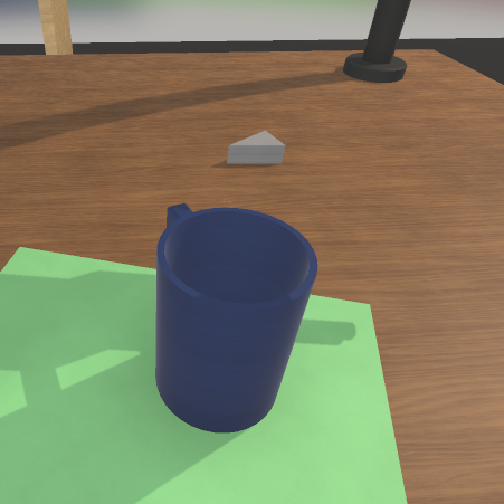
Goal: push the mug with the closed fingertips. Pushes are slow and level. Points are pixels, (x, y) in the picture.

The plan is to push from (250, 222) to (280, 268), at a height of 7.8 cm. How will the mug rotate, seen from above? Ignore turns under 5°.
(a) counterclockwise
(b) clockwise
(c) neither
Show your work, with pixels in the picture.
In the picture, it goes mostly down.
The center of mass is at (217, 320). Projected to the push's height, it's at (224, 272).
The push's line passes right of the center of mass.
Pushing down, right of the center of mass, turns it clockwise.
Answer: b
